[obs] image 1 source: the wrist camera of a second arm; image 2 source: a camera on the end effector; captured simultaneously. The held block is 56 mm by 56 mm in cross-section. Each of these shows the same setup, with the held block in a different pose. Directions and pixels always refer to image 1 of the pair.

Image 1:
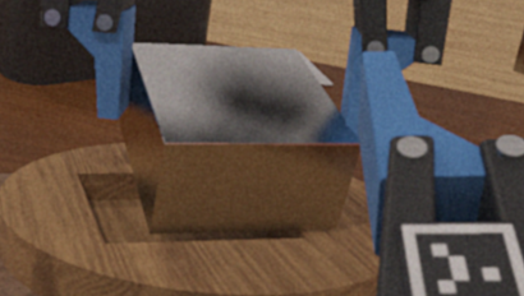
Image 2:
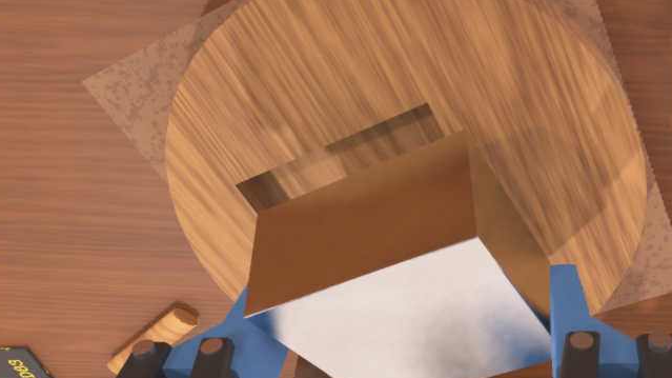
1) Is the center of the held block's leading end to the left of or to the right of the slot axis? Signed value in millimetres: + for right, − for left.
11
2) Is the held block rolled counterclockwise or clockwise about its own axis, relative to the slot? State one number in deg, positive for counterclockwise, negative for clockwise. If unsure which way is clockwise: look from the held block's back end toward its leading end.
0.0
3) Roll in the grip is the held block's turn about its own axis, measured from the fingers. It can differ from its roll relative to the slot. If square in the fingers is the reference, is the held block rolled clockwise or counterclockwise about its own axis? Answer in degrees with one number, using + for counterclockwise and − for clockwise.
19.8
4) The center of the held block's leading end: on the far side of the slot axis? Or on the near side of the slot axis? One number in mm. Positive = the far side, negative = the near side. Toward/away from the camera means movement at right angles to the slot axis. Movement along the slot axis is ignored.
4
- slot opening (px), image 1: (183, 203)

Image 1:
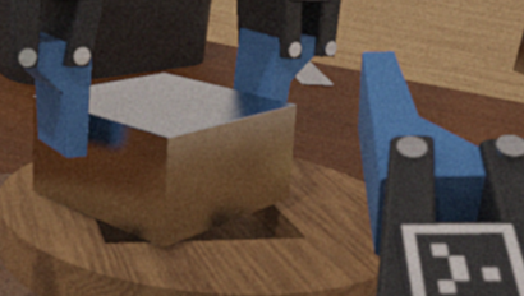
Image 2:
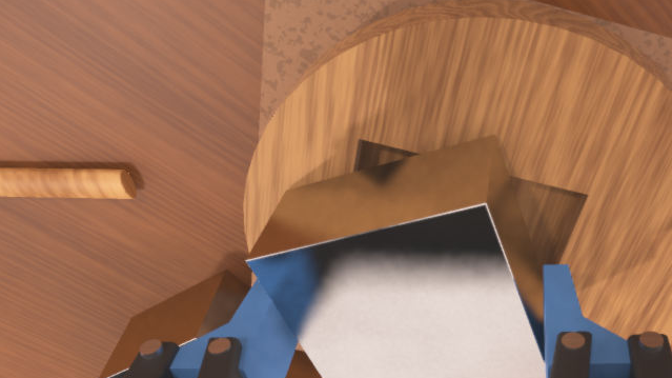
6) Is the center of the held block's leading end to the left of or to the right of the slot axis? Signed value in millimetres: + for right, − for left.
-7
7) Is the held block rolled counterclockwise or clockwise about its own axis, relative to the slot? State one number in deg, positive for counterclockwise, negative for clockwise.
32.6
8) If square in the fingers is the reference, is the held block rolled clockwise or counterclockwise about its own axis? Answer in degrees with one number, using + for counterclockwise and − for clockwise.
14.4
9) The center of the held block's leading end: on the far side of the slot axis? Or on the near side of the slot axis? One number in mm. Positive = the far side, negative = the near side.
0
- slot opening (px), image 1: (183, 203)

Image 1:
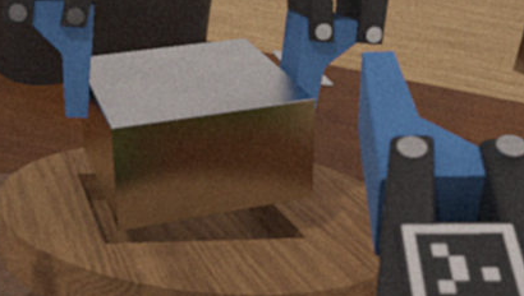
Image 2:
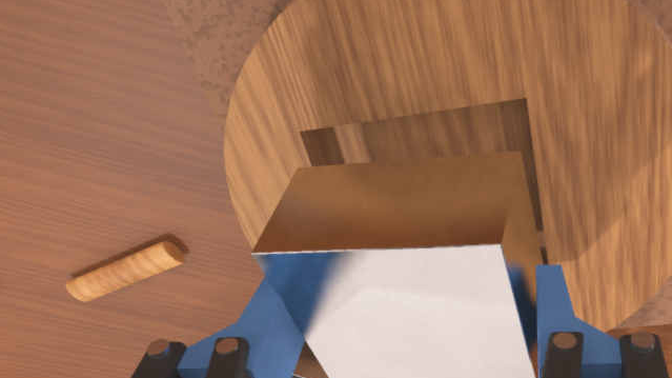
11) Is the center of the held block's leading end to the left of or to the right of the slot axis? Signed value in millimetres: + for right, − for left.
1
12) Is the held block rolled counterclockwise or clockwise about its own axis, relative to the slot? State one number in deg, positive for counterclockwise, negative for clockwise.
1.5
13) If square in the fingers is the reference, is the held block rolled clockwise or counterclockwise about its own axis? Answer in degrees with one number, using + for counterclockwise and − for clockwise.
8.0
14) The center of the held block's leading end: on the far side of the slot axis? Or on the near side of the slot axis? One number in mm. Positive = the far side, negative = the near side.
-2
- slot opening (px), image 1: (183, 203)

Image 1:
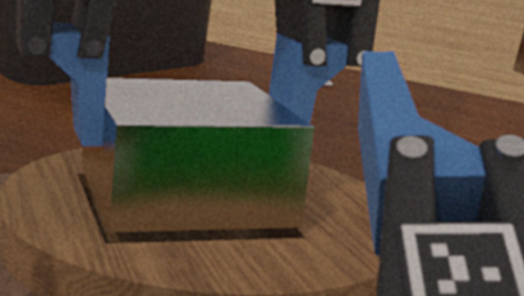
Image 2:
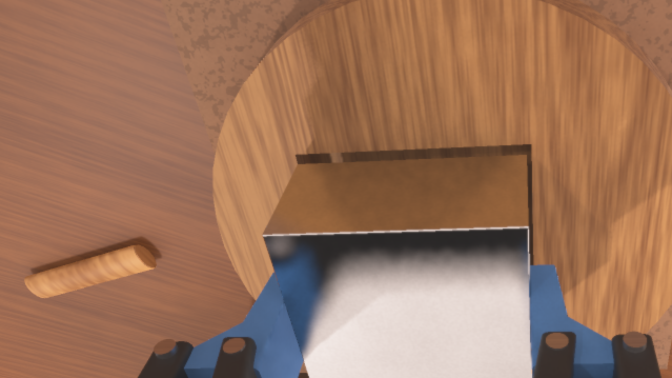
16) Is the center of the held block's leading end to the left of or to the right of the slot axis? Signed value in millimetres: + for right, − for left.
0
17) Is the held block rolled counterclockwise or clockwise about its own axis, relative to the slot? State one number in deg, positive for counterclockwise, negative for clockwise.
0.0
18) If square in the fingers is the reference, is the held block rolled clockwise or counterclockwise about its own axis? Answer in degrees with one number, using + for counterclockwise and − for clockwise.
0.0
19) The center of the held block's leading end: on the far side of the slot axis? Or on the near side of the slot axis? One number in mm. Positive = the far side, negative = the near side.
0
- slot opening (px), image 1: (183, 203)

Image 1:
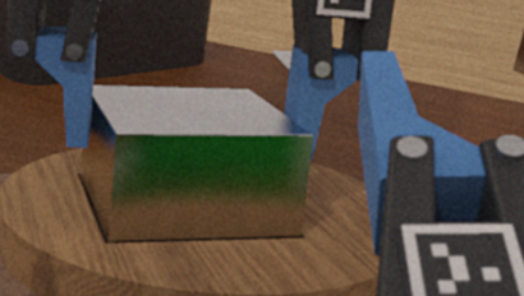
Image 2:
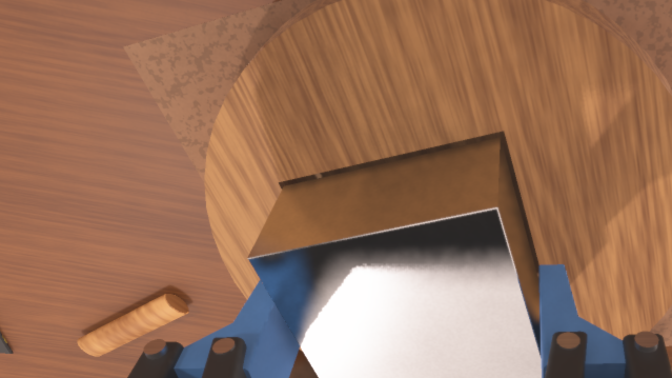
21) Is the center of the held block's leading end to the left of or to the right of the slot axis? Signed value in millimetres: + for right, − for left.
0
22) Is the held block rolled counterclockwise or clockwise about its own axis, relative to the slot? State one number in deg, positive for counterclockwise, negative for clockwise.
0.0
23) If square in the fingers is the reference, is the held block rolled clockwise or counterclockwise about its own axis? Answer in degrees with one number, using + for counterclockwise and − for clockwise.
11.2
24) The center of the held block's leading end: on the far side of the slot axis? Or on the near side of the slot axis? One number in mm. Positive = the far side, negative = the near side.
0
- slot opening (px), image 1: (183, 203)
